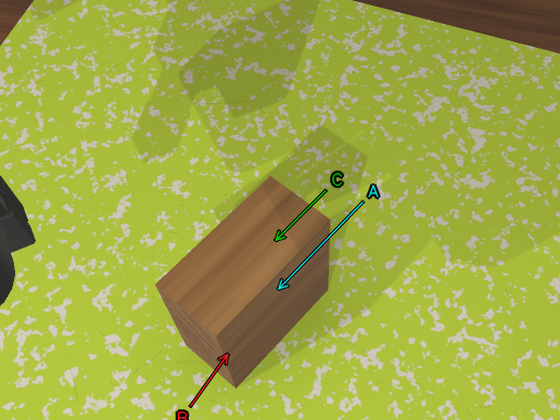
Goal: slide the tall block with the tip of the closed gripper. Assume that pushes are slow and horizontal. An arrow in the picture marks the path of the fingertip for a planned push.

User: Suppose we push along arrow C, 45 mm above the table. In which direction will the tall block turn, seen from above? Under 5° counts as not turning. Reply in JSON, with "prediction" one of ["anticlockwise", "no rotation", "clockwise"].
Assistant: {"prediction": "no rotation"}
